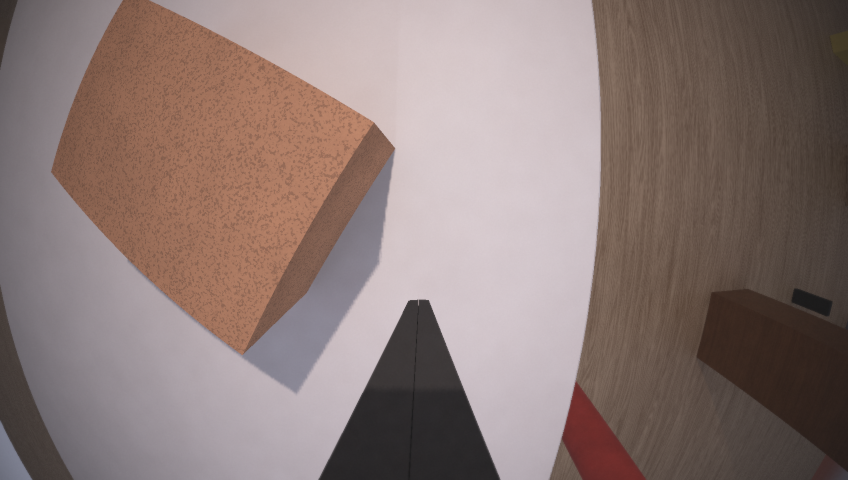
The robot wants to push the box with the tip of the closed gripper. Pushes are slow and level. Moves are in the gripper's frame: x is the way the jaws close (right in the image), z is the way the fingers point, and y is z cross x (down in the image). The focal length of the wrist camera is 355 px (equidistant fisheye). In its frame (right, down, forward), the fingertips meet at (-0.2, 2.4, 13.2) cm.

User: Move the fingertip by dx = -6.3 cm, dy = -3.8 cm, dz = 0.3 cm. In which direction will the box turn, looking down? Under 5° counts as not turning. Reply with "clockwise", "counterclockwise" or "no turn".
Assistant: no turn
